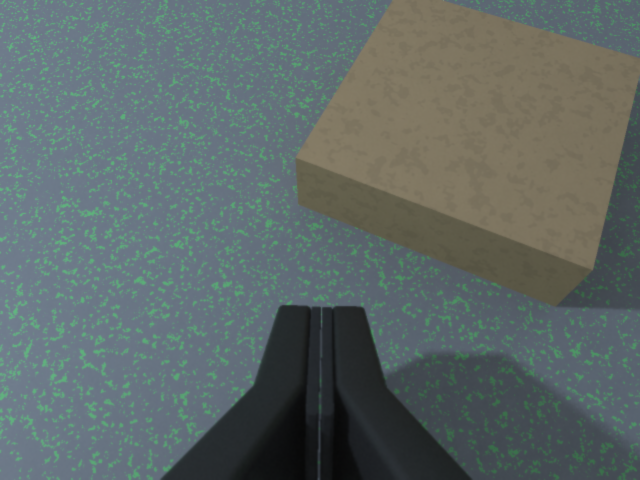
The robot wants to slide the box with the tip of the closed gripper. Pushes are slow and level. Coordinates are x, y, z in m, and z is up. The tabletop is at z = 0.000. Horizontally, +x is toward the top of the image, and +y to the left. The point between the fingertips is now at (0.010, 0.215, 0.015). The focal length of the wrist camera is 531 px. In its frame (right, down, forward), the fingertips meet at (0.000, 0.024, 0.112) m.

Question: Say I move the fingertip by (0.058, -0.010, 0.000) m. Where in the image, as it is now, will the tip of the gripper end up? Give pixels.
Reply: (358, 139)

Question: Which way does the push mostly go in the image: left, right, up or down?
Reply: up

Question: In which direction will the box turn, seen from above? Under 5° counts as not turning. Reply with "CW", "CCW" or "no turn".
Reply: CW

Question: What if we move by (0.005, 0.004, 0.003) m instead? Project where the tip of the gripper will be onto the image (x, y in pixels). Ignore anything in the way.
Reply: (302, 327)

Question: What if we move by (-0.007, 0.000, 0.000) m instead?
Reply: (320, 388)
